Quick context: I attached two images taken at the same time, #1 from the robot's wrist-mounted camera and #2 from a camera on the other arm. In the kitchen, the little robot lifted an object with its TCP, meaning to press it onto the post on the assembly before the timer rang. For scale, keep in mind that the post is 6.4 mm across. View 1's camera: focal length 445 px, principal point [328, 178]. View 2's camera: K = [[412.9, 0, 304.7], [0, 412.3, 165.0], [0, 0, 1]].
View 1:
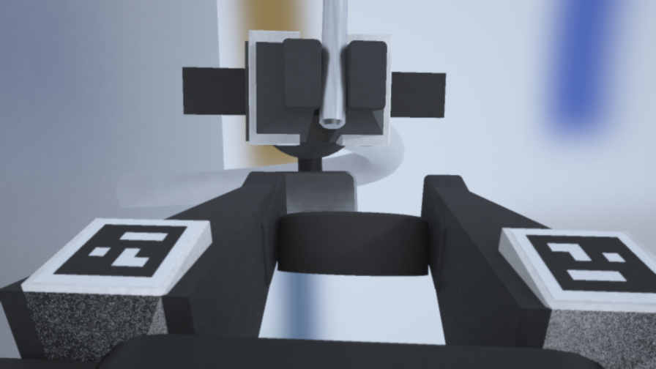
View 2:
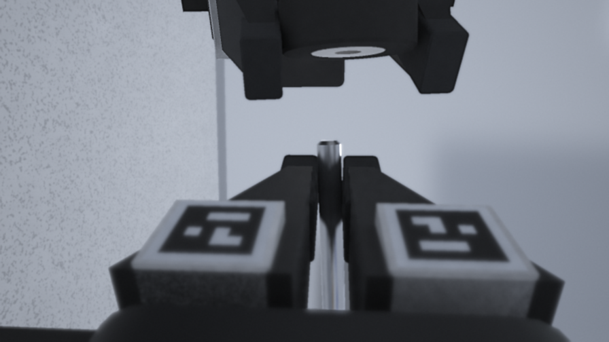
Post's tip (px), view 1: [332, 126]
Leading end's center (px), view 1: [353, 218]
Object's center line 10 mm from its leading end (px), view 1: [352, 261]
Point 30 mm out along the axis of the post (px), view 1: [328, 251]
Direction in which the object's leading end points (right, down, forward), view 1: [0.03, -0.99, 0.17]
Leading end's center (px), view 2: [347, 52]
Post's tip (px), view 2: [328, 140]
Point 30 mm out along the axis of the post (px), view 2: [325, 20]
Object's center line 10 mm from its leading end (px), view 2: [346, 11]
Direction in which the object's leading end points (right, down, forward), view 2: [0.04, 0.99, 0.13]
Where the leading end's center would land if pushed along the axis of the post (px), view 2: [349, 139]
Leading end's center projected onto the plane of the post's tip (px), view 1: [354, 126]

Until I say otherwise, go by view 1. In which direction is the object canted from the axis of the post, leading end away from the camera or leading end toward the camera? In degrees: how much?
0°

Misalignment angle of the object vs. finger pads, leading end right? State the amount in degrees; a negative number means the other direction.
0

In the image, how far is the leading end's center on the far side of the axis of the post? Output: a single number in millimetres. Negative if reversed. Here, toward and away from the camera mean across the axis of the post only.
-0.2

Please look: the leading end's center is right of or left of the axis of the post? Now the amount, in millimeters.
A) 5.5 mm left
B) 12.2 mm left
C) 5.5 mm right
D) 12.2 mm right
C

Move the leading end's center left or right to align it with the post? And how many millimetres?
Left, 5.5 mm
